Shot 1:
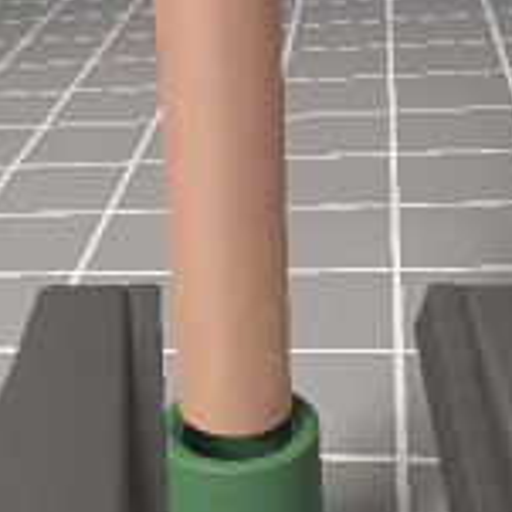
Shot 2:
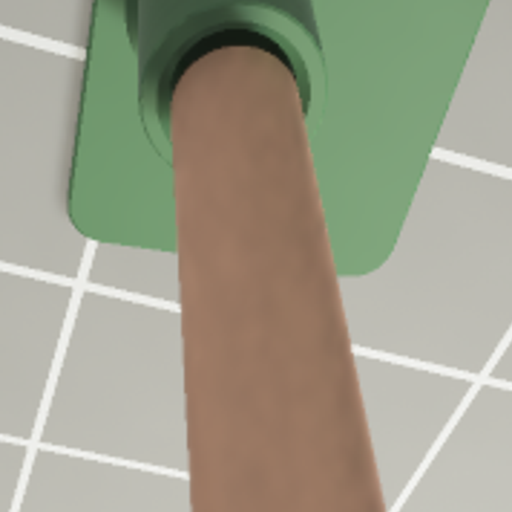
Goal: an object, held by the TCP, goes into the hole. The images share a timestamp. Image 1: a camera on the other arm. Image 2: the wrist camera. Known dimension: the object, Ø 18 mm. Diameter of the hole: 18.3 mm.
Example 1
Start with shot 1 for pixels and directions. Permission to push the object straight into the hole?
Yes. It's lined up and straight, so guide it straight in.
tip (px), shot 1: (235, 405)
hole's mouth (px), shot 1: (236, 422)
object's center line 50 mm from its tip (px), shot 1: (222, 113)
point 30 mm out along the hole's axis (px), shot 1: (223, 257)
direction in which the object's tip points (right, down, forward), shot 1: [0.08, 0.92, 0.39]
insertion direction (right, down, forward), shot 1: [0.11, 0.91, 0.39]
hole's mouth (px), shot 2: (233, 100)
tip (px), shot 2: (235, 112)
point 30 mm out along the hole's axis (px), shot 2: (246, 220)
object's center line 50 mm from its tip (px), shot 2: (262, 326)
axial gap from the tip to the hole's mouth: 3 mm
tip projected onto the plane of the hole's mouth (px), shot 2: (233, 99)
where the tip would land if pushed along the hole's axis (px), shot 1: (237, 423)
